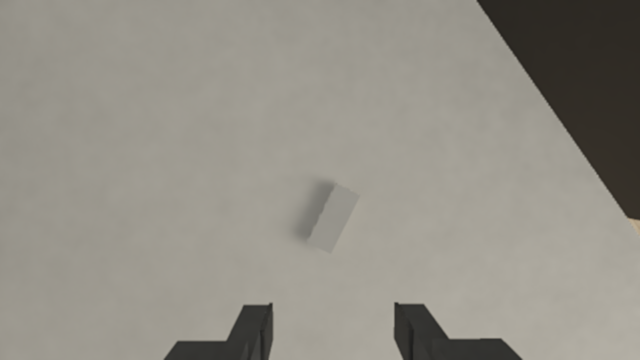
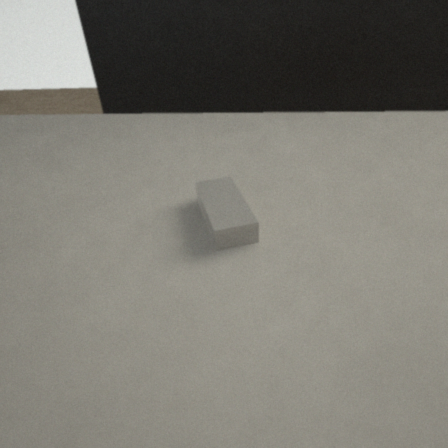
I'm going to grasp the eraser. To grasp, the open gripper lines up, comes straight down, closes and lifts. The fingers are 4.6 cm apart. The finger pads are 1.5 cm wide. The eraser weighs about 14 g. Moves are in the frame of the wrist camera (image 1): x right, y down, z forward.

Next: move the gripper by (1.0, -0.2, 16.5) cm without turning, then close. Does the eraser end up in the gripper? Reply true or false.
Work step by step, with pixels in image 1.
Open fingertips: (311, 237) and (362, 237)
Their height above the table: 0.7 cm
Way in: a finger hits the eraser at (310, 244).
Answer: false

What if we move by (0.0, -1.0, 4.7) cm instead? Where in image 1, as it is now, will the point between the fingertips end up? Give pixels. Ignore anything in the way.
(329, 262)

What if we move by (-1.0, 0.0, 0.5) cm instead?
(308, 314)

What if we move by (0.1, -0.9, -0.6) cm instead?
(337, 303)

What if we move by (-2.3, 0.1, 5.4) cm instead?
(287, 279)

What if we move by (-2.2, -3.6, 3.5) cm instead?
(286, 214)

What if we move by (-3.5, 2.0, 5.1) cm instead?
(265, 315)

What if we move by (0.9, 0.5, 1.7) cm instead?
(353, 314)

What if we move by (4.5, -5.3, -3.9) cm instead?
(512, 183)
